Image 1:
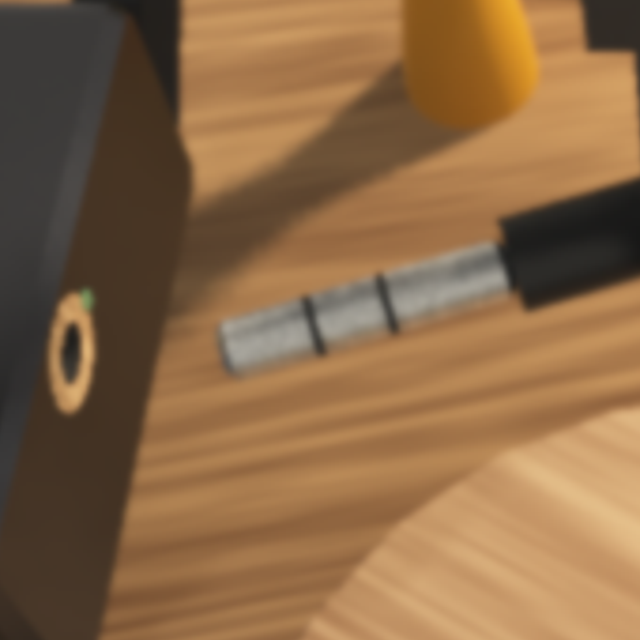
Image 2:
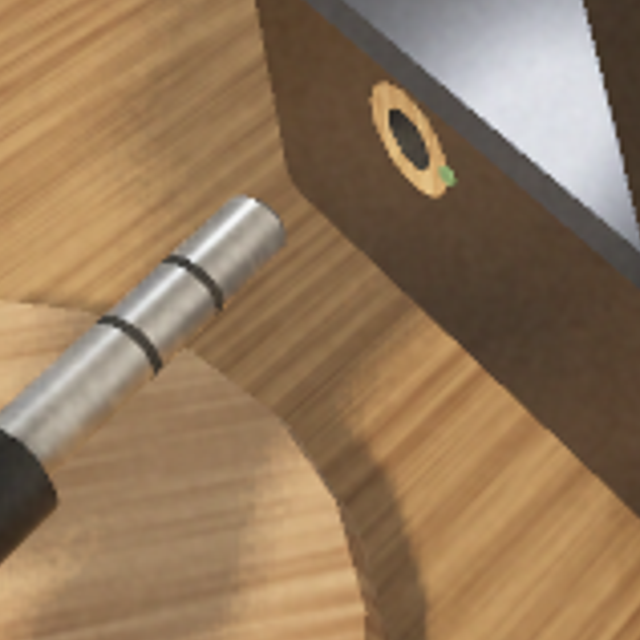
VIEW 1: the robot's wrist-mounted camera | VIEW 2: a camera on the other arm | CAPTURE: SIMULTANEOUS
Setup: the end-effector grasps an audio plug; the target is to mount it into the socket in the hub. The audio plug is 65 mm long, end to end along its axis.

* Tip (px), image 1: (221, 353)
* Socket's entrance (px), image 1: (71, 352)
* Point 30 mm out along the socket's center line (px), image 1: (369, 354)
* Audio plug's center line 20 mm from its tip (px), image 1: (416, 294)
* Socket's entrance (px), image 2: (409, 139)
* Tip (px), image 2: (263, 218)
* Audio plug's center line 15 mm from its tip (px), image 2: (142, 332)
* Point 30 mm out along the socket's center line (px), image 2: (104, 304)
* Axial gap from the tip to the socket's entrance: 15.2 mm
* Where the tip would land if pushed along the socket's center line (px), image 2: (409, 139)
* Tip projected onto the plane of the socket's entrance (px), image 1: (71, 352)

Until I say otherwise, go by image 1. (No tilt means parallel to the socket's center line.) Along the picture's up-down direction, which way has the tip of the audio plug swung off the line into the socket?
Downward

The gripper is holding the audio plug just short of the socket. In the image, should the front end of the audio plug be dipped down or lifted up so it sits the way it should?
up

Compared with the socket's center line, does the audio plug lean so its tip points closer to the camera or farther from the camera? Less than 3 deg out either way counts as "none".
Closer

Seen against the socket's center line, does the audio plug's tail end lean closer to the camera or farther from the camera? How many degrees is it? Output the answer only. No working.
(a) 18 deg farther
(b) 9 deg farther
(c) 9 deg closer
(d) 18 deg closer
b
